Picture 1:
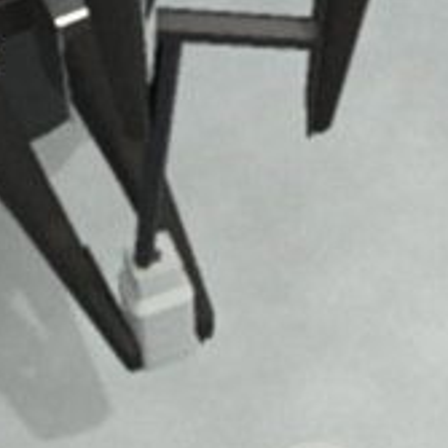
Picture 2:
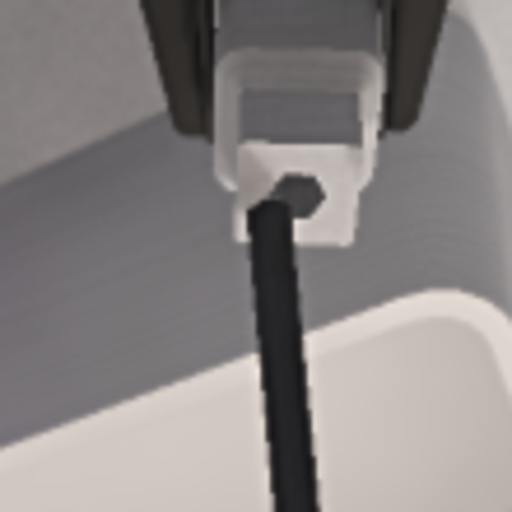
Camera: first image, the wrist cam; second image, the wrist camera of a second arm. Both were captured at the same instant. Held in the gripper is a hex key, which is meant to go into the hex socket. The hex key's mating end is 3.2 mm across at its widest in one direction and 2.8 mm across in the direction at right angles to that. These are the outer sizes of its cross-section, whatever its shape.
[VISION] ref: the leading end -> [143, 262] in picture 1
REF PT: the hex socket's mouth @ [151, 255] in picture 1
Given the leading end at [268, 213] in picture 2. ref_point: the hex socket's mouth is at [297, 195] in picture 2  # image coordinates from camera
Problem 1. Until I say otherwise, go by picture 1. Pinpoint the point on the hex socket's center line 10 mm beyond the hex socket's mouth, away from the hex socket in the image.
[146, 207]

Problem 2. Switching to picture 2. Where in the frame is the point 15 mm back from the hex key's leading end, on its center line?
[288, 422]

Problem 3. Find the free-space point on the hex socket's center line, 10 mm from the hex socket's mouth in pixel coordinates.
[299, 311]

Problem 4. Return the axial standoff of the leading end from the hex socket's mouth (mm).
0 mm

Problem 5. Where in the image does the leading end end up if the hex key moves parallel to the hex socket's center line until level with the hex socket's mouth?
[268, 208]

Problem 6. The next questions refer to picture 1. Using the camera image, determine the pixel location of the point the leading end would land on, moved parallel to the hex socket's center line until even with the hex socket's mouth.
[143, 263]

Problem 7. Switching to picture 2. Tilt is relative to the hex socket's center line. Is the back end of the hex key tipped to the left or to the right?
right

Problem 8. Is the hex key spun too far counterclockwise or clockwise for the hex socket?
Clockwise

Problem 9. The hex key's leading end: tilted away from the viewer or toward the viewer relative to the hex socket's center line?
toward

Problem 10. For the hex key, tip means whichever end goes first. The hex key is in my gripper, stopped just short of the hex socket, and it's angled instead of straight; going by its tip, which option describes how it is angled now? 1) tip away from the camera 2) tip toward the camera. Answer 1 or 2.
2

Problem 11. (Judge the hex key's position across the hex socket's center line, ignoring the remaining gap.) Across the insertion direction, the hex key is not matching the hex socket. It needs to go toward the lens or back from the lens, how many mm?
Toward the lens, 1 mm.
